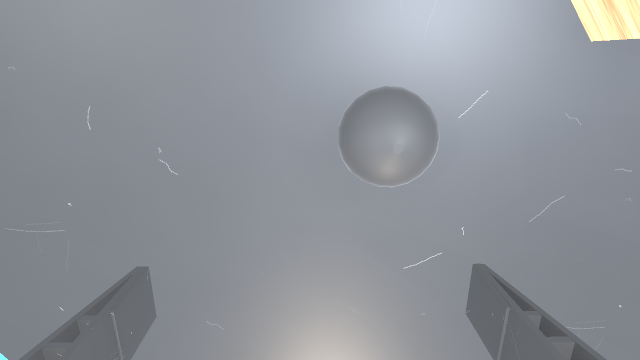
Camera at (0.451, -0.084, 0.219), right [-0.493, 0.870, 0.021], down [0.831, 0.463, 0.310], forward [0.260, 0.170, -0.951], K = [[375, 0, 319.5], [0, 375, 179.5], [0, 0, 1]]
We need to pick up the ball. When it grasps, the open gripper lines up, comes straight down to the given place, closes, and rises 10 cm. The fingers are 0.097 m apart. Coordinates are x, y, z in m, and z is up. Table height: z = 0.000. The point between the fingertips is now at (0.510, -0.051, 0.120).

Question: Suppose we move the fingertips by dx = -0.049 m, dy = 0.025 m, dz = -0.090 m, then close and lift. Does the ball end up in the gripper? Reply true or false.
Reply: true

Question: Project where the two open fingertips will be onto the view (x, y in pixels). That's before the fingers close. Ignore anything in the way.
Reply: (307, 135) and (495, 135)

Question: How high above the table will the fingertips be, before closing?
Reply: 0.030 m
